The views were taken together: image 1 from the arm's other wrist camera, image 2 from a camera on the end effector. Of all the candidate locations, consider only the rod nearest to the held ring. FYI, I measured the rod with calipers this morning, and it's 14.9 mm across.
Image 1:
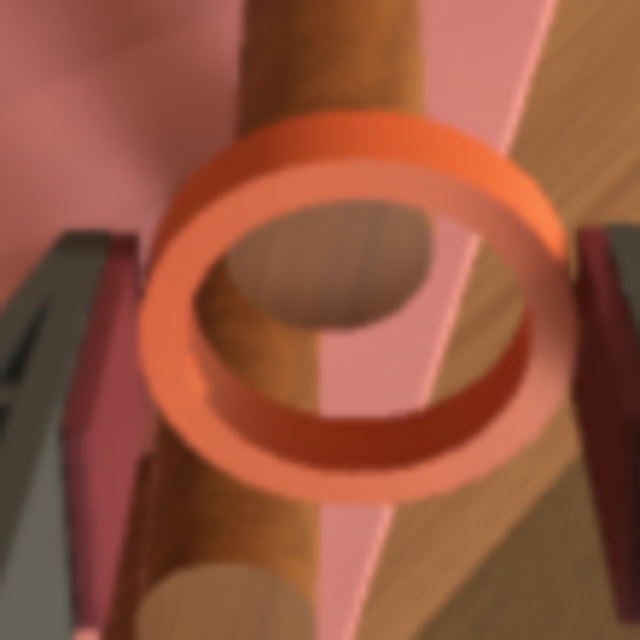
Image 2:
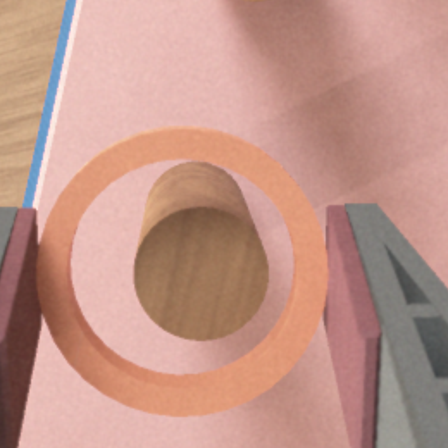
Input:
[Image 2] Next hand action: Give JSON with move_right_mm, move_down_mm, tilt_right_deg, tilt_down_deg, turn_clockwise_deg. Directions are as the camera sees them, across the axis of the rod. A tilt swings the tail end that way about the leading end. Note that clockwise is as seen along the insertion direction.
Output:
{"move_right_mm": 2.0, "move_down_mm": 1.4, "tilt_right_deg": 0, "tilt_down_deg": 0, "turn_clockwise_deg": 0}
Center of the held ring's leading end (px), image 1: (358, 288)
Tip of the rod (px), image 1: (329, 250)
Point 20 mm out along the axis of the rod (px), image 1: (328, 436)
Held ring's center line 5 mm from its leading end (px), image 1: (359, 332)
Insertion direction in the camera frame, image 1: [-0.02, -0.60, 0.80]
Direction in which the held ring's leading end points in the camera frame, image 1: [-0.02, -0.60, 0.80]
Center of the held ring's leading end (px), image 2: (182, 265)
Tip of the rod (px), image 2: (201, 274)
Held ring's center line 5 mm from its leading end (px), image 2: (182, 273)
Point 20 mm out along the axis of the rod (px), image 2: (204, 308)
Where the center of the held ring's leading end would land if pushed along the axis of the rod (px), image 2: (182, 261)
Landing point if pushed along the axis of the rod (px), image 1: (358, 266)
